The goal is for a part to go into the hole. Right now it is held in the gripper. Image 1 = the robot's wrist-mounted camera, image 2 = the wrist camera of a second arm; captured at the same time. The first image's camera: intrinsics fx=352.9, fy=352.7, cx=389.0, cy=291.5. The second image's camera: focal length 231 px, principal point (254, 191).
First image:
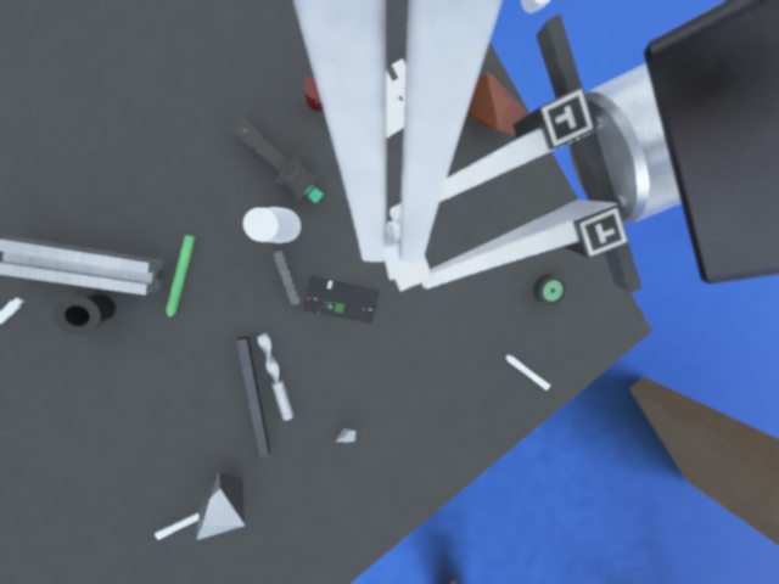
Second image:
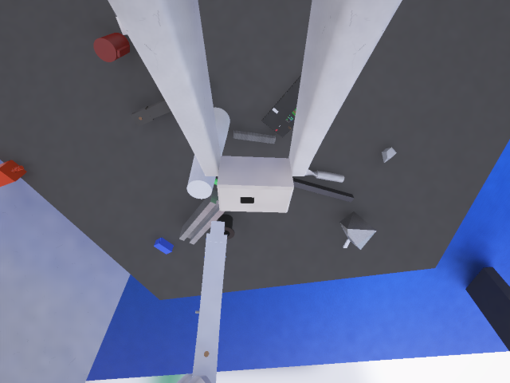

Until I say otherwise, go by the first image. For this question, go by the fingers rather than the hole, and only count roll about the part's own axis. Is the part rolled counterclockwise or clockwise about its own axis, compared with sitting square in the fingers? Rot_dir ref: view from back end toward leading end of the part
Counterclockwise
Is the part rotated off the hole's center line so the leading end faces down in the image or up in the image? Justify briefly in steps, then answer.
Leading end at (393, 229)
50 mm back along its center line: (393, 247)
If it were straight, that would be at (407, 239)
The difference has a component of 8.0 px down in the image
At about 3.55 px/mm, that's 8.0 / 3.55 = 2.3 mm
Its back end leans asin(2.3 / 50) = 3° that way, so its leading end points up in the image
=> Up
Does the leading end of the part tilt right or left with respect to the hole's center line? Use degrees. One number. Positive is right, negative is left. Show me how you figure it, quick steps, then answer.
Leading end at (393, 229)
50 mm back along its center line: (393, 247)
If it were straight, that would be at (407, 239)
The difference has a component of 14.6 px left
At about 3.52 px/mm, that's 14.6 / 3.52 = 4.1 mm
Its back end leans asin(4.1 / 50) = 5° that way, so its leading end points right
=> 5
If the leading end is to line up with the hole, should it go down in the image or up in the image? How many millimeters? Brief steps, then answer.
Leading end at (393, 229), hole at (403, 249)
Gap along the axis ≈ 10.3 mm
Pushed straight in, it lands at (391, 227)
Its miss has a component of 21.4 px up in the image
Scale that way ≈ 2.23 px/mm
Offset = 21.4 / 2.23 = 9.6 mm
=> Down, 9.6 mm
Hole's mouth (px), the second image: (247, 200)
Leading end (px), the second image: (217, 223)
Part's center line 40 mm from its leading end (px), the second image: (206, 351)
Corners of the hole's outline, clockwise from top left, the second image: (240, 196), (254, 197), (253, 203), (240, 203)
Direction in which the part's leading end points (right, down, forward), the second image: [-0.02, -0.81, 0.59]
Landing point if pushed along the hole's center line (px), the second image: (220, 202)
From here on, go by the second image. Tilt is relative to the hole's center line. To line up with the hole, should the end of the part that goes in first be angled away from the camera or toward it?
away
